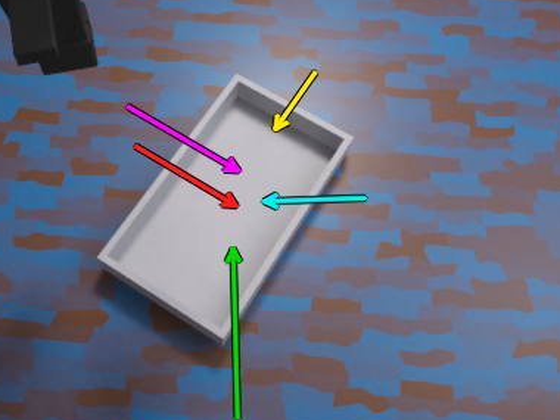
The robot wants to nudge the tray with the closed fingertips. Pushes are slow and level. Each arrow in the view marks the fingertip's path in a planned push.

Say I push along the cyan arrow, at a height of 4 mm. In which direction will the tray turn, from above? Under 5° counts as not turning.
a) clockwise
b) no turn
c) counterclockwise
c
